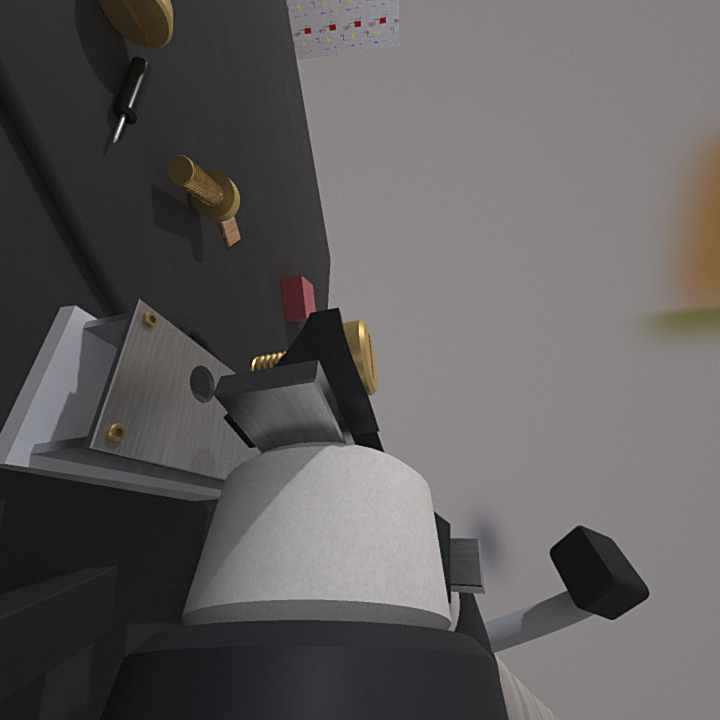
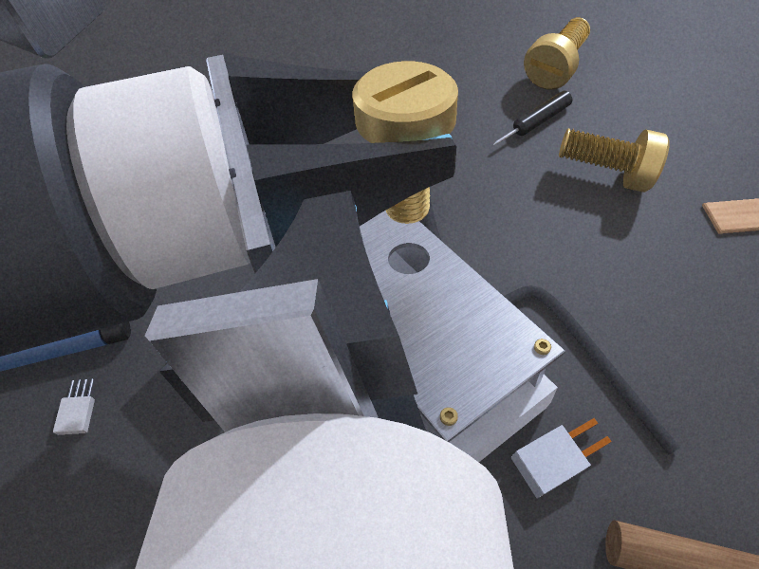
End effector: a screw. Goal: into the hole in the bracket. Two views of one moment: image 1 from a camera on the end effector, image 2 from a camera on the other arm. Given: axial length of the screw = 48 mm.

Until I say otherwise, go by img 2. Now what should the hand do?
It's lined up and straight, so slide it straight in.
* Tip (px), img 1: (259, 375)
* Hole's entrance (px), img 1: (203, 384)
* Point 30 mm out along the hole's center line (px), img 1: (267, 373)
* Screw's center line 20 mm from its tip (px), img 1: (304, 367)
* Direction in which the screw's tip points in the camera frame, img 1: [-0.98, 0.16, 0.15]
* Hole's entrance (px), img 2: (408, 258)
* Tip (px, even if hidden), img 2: (407, 209)
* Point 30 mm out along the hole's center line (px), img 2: (407, 201)
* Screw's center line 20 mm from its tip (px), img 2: (406, 164)
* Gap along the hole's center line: 26.5 mm
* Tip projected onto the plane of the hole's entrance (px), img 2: (408, 258)
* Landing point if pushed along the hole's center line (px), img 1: (202, 384)
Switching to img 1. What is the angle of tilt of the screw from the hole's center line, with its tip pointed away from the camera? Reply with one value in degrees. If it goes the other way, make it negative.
0
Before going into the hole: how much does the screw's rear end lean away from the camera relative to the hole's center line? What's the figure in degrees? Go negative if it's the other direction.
0
